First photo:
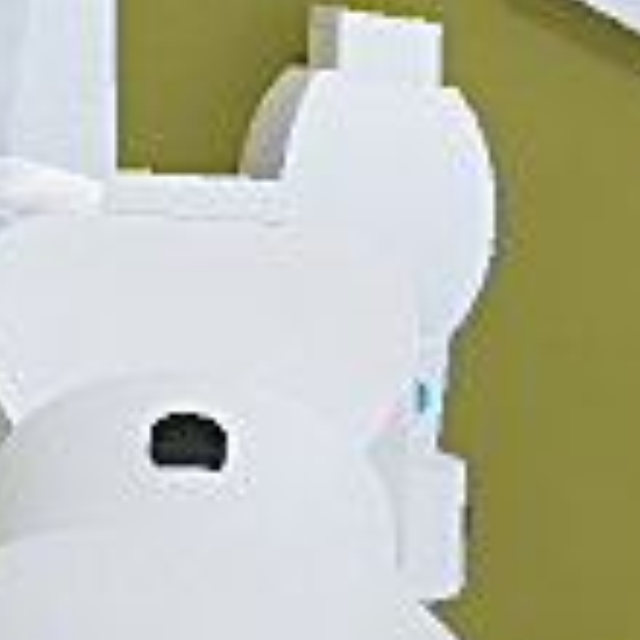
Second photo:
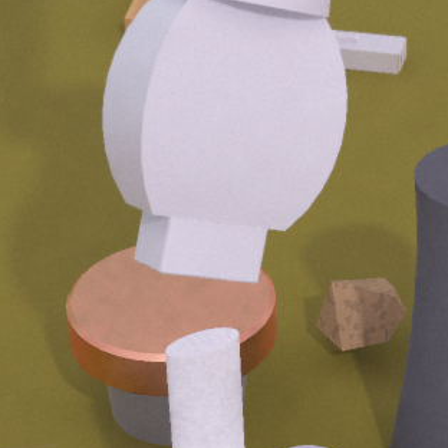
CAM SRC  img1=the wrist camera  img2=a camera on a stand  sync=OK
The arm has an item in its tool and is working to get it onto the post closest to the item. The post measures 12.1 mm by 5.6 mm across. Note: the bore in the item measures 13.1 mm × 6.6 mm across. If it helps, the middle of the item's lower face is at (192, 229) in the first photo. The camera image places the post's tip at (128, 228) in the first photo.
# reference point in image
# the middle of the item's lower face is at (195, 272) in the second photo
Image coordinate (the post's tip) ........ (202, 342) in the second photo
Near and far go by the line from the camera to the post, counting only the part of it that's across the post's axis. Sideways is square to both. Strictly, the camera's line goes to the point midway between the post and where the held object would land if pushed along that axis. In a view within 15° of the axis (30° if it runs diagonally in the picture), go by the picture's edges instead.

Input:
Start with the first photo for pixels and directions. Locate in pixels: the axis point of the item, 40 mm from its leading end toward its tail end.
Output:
(185, 514)

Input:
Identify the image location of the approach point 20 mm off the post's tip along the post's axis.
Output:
(208, 257)

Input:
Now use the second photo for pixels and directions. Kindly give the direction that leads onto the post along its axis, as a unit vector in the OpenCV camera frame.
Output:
[0.01, 0.82, 0.57]

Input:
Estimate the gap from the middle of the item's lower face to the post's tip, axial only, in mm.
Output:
14 mm

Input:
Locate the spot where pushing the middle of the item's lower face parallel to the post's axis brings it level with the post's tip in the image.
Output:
(200, 349)

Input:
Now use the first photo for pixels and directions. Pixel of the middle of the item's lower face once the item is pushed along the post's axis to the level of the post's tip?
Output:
(137, 210)

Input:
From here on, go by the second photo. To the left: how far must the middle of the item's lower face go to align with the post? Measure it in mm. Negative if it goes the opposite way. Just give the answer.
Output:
0

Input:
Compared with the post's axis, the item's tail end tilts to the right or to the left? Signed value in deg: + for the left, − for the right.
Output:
-13.8

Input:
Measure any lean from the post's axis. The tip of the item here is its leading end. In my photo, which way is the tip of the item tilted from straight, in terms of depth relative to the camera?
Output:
Toward the camera

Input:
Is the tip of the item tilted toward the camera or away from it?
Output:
toward

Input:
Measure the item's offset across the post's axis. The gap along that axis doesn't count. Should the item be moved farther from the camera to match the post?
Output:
Yes

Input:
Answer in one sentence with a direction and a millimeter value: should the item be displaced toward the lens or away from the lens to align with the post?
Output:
It should be displaced 2 mm away from the lens.
